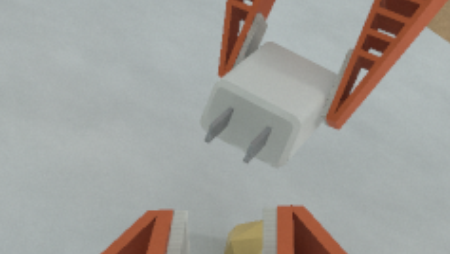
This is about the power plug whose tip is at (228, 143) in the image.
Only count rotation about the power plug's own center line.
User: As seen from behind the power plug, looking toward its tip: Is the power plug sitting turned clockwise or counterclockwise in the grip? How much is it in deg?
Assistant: counterclockwise, 5 degrees

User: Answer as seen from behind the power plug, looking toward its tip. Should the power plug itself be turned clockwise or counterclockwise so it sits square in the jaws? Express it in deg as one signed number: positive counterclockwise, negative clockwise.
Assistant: -5
